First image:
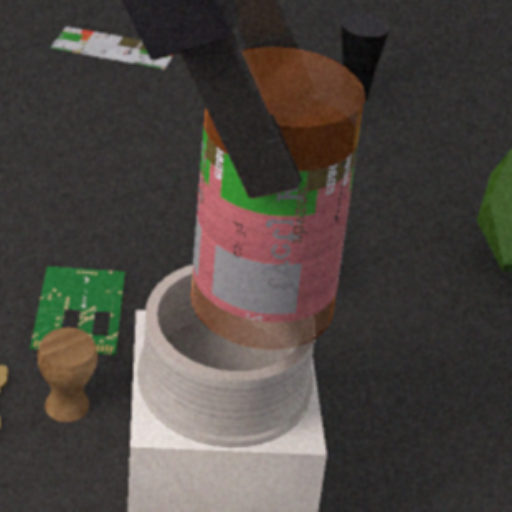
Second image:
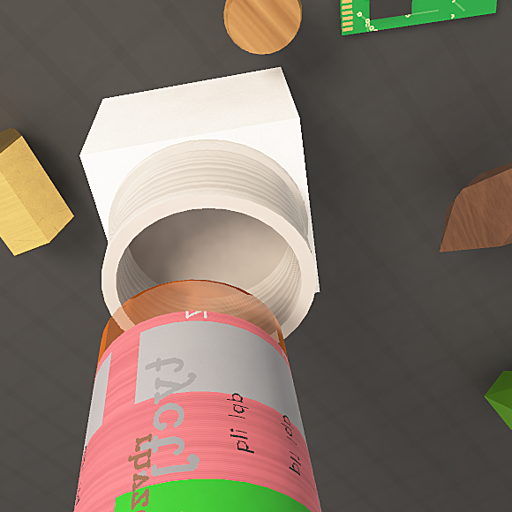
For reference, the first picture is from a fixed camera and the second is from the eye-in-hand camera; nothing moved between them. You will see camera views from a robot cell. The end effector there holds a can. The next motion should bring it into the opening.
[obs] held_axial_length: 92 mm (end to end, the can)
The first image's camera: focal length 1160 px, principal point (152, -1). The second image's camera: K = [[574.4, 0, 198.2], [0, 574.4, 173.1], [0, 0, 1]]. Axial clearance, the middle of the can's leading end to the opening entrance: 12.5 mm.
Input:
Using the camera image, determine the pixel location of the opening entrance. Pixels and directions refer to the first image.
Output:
(230, 316)
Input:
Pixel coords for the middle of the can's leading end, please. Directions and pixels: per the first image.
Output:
(261, 304)
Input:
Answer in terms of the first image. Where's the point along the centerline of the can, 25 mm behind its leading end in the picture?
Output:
(267, 247)
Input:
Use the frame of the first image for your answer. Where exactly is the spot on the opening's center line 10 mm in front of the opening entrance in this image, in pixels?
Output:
(232, 295)
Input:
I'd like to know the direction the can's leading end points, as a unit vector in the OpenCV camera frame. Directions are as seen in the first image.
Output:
[-0.05, 0.91, 0.42]
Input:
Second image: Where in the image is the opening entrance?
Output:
(208, 286)
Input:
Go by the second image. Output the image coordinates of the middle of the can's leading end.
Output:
(192, 345)
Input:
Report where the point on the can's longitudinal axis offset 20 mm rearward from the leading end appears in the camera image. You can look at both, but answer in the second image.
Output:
(194, 404)
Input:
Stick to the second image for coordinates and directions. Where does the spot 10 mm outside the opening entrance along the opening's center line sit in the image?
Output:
(208, 310)
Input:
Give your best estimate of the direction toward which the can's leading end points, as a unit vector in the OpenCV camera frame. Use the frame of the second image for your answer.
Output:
[-0.03, -0.48, 0.88]
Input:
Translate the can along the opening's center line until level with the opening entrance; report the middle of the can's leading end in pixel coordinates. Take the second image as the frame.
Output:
(193, 315)
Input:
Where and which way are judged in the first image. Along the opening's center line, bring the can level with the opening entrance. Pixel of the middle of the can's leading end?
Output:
(258, 330)
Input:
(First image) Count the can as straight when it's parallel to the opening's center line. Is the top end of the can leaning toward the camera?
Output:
No
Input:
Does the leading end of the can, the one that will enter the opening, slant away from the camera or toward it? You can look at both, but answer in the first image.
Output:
toward
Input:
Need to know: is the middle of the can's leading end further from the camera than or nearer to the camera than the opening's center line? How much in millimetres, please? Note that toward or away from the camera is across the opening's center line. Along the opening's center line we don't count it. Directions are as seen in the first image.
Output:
5 mm nearer
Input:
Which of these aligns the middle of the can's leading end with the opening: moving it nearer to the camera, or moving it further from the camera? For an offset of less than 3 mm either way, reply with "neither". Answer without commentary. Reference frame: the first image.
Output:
further
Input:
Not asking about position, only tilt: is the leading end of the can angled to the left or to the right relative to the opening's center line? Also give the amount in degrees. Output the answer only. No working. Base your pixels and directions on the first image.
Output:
0°
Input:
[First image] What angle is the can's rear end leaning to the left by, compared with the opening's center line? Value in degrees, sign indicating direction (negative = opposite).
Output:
0
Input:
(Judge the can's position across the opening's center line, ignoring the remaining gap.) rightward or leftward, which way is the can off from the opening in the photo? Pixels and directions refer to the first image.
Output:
rightward
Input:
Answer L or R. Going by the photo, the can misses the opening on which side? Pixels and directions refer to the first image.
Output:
R
